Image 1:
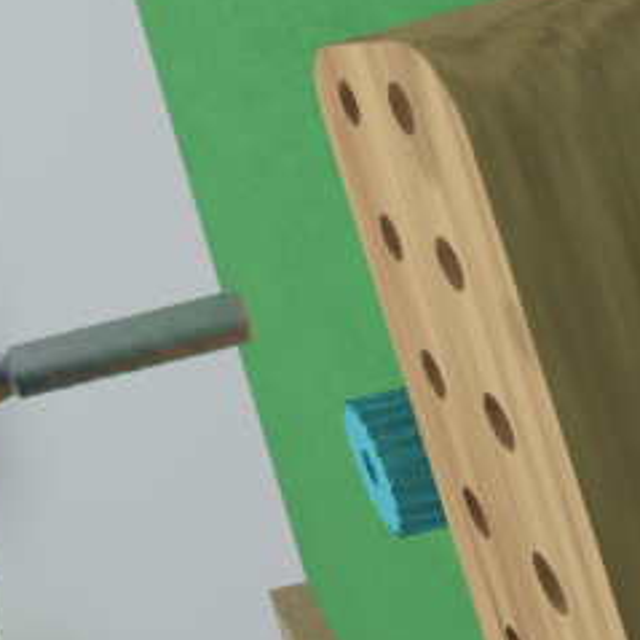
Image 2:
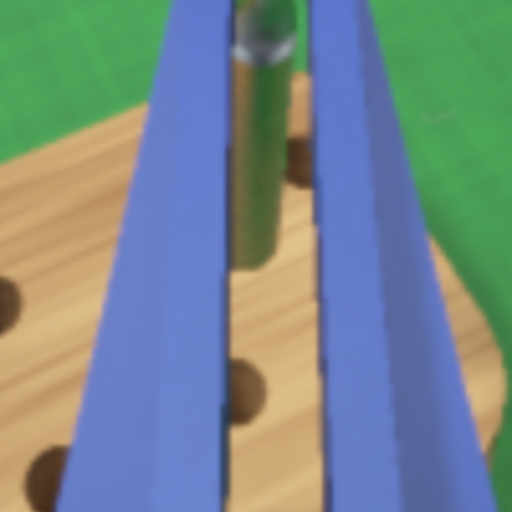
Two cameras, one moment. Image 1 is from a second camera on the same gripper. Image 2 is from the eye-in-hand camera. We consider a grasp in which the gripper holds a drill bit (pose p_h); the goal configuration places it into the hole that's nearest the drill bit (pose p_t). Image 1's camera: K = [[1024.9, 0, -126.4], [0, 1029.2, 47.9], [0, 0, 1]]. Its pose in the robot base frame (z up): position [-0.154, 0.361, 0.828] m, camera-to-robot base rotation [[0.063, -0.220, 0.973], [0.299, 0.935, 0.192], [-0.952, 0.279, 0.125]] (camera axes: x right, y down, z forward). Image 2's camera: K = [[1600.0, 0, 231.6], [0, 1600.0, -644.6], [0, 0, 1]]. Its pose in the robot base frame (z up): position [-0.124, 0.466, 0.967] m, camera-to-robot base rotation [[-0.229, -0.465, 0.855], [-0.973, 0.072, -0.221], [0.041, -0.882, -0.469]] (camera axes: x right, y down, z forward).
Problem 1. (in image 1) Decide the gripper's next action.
It's lined up and straight, so slide it straight in.
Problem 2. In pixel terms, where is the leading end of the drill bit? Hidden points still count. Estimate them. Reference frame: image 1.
(245, 315)
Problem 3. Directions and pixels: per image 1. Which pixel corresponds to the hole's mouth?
(449, 264)
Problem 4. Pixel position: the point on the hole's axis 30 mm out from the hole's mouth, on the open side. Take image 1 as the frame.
(221, 320)
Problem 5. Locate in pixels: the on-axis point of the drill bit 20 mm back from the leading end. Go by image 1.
(99, 351)
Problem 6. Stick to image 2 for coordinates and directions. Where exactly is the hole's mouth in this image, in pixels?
(234, 391)
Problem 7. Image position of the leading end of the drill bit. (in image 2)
(244, 242)
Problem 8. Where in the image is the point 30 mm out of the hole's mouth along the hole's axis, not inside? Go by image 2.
(246, 222)
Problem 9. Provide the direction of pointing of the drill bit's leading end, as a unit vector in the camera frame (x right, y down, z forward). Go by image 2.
[-0.04, 0.88, 0.47]
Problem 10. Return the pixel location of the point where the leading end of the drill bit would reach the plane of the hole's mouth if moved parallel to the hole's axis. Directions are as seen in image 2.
(233, 391)
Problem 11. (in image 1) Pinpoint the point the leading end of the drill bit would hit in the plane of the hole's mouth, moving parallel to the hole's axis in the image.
(449, 264)
